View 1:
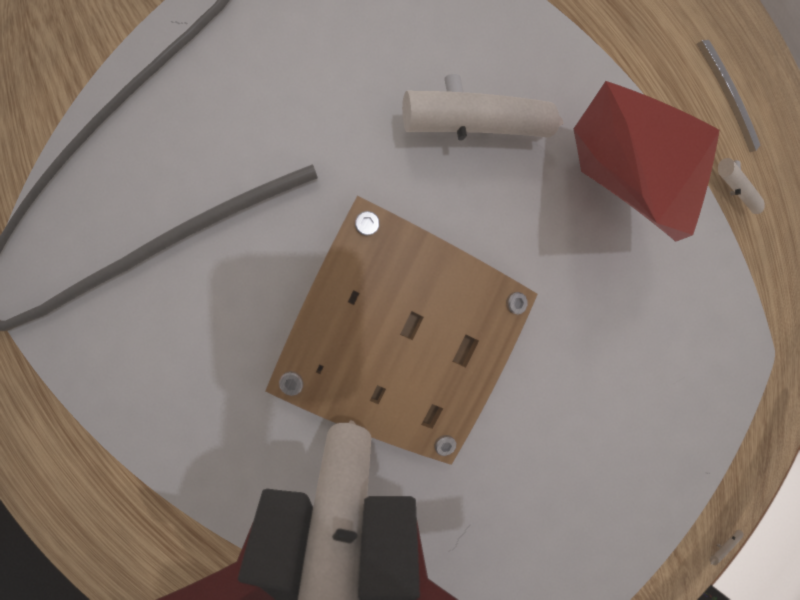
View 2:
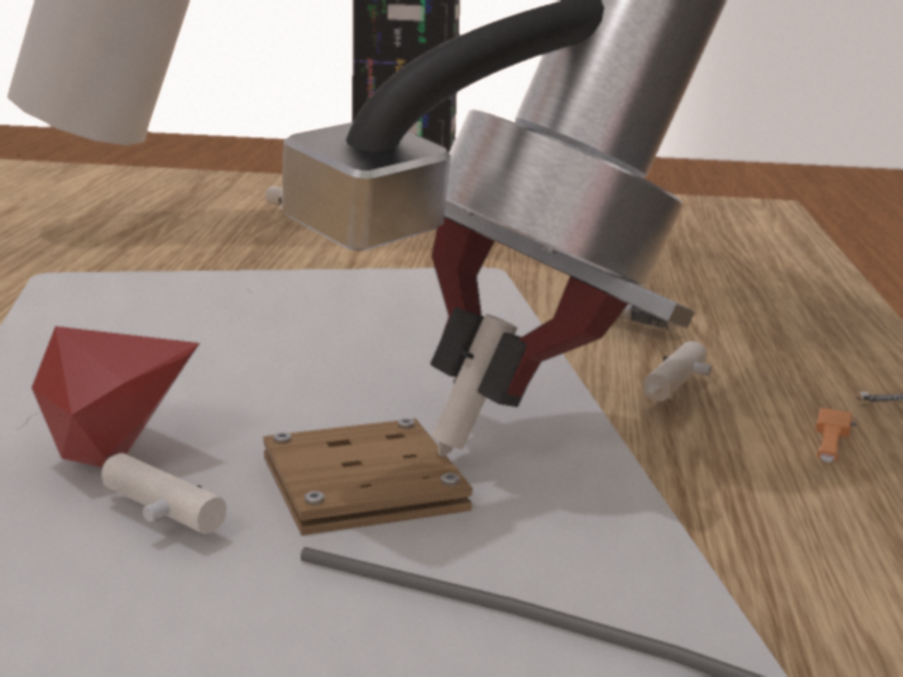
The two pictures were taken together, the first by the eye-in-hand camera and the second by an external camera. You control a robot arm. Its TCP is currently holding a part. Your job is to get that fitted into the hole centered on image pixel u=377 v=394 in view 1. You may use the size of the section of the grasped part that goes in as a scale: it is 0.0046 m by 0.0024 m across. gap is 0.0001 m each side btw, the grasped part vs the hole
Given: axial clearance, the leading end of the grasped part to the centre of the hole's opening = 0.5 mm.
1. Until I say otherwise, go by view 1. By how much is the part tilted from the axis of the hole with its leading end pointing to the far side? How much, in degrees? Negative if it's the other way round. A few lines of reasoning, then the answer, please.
Leading end at (350, 423)
30 mm back along its center line: (337, 525)
If it were straight, that would be at (355, 486)
The difference has a component of 44.3 px to the far side
At about 3.93 px/mm, that's 44.3 / 3.93 = 11.3 mm
Its tail end leans asin(11.3 / 30) = 22° that way, so its leading end points to the near side
Answer: -22
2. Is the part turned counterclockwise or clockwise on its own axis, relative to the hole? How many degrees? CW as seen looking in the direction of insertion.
5° counterclockwise
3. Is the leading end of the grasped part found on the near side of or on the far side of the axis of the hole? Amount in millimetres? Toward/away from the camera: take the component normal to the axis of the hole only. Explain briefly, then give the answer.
View 1: leading end at (350, 423), hole at (377, 394)
View 2: leading end at (441, 455), hole at (410, 456)
Let g be the gap along the axis, d the offset away from view 1's camera, and s the offset to the right in view 1
s ≈ -8.1 mm
In view 1 it looks 5.3 mm out along the axis: 0.34 g + 0.93 d + 0.13 s = 5.3
In view 2 it looks 0.5 mm out along the axis: 0.9 g + 0.34 d + 0.27 s = 0.5
Solving: g = 0.5 mm, d = 6.7 mm
Answer: 6.7 mm to the far side
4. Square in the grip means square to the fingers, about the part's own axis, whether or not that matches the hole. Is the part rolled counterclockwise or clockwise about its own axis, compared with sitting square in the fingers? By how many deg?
24° clockwise
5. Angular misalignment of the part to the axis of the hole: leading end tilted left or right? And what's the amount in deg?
11° right
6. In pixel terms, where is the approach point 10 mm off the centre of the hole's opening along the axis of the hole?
(382, 408)
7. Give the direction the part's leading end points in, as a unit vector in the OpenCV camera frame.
[-0.01, -0.45, 0.89]
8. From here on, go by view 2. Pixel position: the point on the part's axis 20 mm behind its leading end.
(465, 401)
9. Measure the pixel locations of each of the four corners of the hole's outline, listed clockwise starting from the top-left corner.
(402, 455), (415, 453), (418, 457), (404, 458)
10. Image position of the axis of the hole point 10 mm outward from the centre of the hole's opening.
(410, 429)
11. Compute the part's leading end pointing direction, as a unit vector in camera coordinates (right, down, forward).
[-0.40, 0.91, 0.12]
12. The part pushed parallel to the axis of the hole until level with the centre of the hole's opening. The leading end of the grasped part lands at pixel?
(441, 456)
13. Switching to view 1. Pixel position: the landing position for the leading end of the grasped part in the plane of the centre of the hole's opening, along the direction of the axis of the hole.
(350, 422)
